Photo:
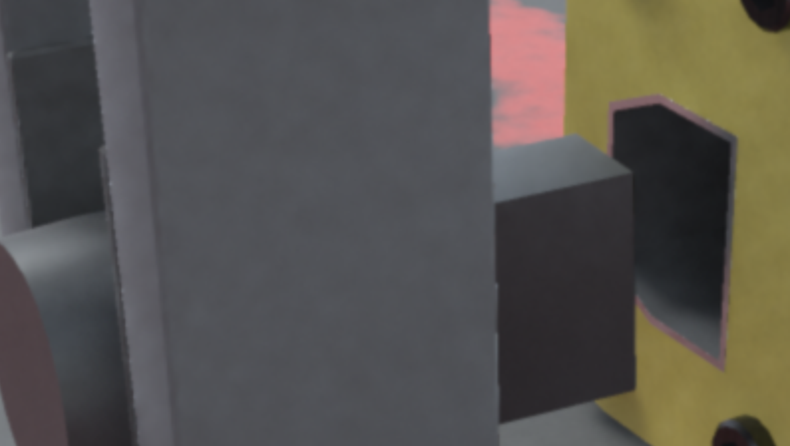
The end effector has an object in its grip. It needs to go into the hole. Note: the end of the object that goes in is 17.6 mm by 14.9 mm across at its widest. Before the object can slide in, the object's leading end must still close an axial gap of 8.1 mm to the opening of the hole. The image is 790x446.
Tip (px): [590, 247]
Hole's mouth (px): [667, 218]
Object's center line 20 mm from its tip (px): [348, 303]
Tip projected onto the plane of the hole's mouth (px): [677, 225]
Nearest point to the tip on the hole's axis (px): [580, 240]
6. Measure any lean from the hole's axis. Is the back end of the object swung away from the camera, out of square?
Yes
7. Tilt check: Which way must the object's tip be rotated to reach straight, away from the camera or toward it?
The tip must be rotated 6.2° away from the camera.
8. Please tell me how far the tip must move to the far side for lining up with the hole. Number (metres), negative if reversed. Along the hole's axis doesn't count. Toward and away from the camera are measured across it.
0.001
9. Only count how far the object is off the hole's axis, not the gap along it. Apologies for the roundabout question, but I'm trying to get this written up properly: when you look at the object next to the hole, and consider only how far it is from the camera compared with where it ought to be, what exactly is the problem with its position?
It's too close to the camera
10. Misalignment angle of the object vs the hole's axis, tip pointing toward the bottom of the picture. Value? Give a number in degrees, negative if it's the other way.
1.4
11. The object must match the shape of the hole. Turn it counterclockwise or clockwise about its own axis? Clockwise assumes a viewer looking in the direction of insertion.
Clockwise
